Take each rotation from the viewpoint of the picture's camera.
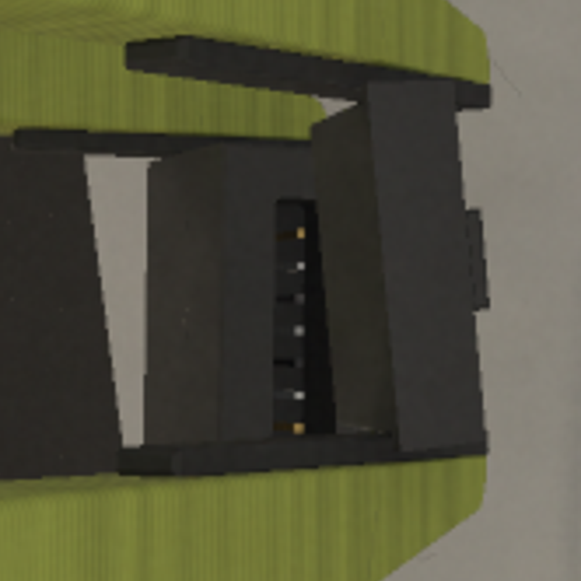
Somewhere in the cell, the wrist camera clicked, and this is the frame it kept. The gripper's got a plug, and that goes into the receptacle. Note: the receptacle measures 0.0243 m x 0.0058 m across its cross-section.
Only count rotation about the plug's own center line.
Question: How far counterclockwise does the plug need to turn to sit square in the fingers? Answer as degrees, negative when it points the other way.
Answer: -5.9
